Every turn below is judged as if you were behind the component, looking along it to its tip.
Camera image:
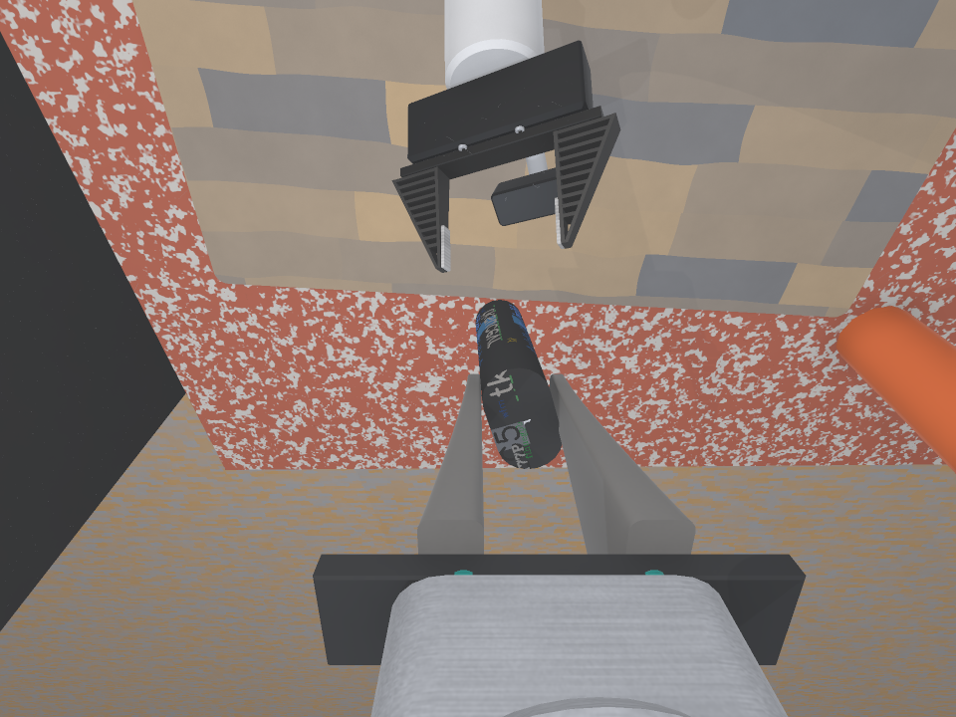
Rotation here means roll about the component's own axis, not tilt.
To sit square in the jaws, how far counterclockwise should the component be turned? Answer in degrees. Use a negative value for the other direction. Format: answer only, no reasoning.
-17

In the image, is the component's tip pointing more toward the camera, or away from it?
away
